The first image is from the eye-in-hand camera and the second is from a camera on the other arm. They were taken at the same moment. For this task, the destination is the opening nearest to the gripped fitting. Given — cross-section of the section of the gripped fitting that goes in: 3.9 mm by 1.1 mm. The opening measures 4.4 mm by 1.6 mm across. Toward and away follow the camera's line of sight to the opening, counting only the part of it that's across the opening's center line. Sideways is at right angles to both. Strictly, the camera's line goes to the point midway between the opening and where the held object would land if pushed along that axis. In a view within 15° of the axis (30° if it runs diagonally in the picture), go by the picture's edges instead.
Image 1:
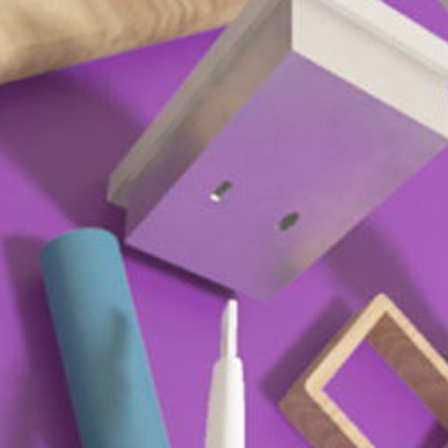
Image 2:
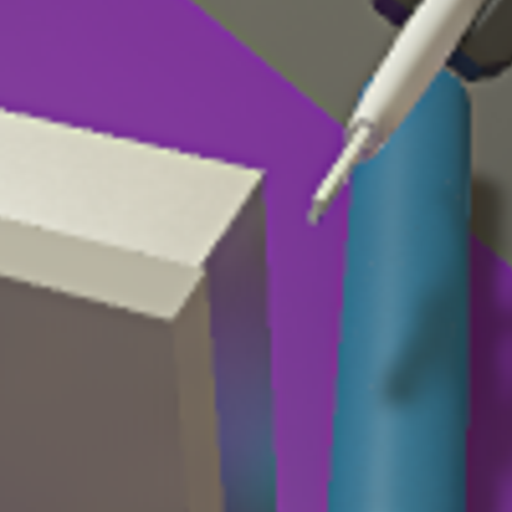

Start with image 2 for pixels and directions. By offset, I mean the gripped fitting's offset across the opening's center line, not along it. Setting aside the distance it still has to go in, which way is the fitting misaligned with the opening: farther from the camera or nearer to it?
Nearer

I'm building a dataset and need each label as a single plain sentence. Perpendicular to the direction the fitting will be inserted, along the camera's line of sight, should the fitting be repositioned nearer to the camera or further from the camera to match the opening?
It should be repositioned further from the camera.

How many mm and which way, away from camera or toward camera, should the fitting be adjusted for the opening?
3.7 mm away from the camera.

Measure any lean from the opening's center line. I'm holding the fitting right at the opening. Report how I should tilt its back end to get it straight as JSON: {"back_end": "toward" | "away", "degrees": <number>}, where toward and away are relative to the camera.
{"back_end": "away", "degrees": 3}

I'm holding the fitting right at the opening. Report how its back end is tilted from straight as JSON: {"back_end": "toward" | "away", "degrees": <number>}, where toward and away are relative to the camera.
{"back_end": "toward", "degrees": 3}

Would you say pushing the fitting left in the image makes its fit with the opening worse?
Yes

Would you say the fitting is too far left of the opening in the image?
Yes

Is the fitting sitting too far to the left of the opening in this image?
Yes
